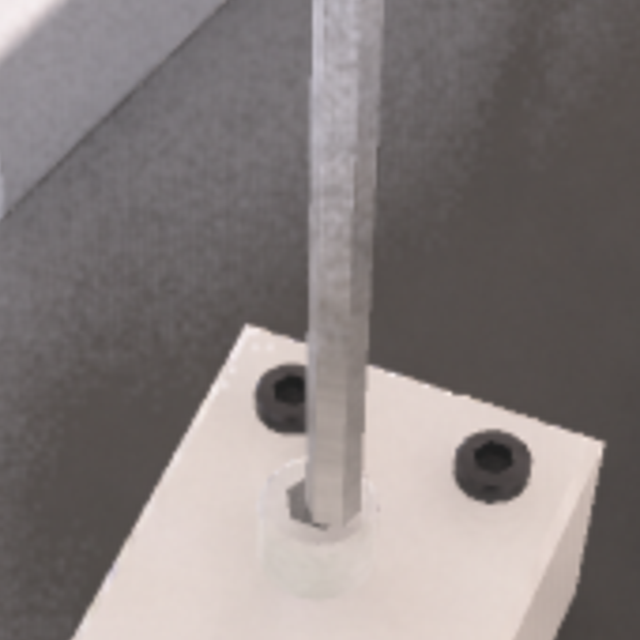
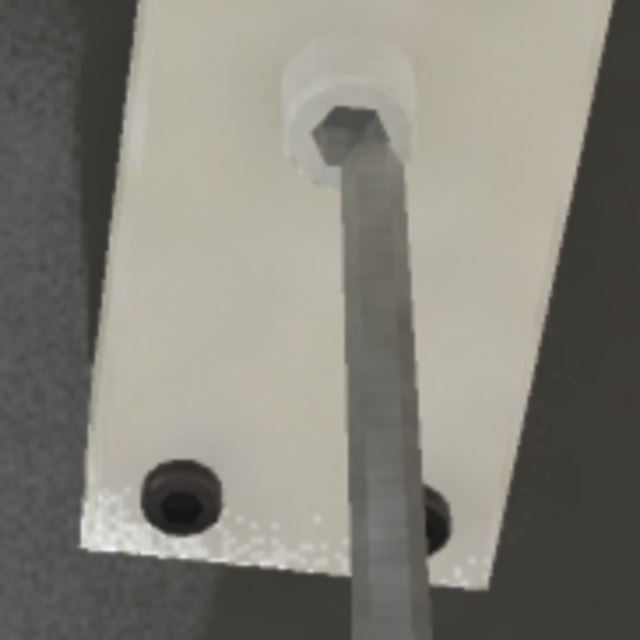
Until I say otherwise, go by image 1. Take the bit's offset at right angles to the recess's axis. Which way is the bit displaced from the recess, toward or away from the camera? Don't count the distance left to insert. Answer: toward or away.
toward
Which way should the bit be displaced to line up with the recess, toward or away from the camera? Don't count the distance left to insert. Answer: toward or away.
away
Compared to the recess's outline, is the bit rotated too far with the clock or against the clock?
against
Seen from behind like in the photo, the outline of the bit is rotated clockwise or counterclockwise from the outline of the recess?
counterclockwise
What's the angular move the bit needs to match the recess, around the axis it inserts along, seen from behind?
10 degrees clockwise
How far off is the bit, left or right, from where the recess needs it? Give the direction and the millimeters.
0.8 mm right
